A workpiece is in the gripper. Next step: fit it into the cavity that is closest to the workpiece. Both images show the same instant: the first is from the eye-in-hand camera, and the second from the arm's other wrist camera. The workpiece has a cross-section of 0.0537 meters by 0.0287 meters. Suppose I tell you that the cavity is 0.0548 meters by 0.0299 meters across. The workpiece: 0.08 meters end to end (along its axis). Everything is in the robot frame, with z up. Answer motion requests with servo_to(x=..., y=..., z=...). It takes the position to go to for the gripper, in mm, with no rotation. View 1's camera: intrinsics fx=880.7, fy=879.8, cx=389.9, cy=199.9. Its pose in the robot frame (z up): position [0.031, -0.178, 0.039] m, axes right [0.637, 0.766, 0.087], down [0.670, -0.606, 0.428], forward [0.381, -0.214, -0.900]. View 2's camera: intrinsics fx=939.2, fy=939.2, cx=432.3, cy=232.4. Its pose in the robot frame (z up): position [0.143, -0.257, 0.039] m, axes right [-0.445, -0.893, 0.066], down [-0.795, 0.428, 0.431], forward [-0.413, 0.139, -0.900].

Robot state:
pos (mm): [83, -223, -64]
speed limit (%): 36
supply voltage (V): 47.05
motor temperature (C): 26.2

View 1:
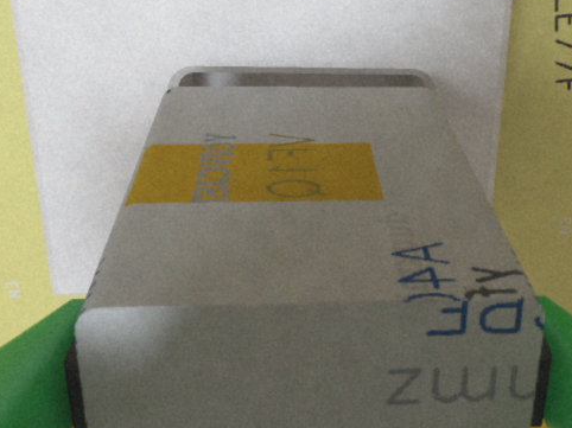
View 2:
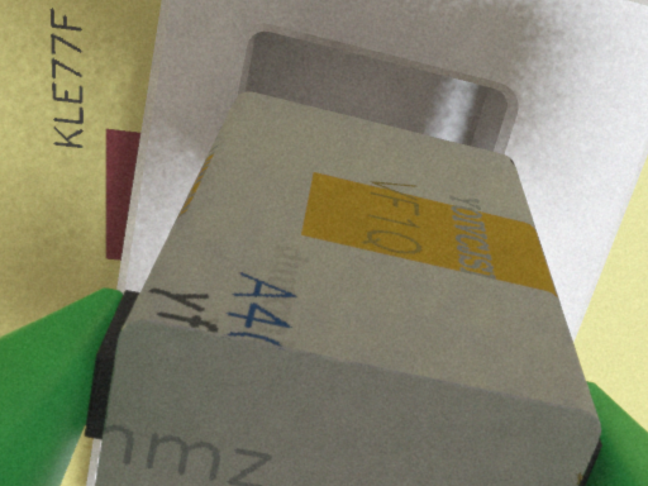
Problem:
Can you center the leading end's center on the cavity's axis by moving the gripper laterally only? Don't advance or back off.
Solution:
servo_to(x=87, y=-226, z=-64)

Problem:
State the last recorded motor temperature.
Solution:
26.2 C
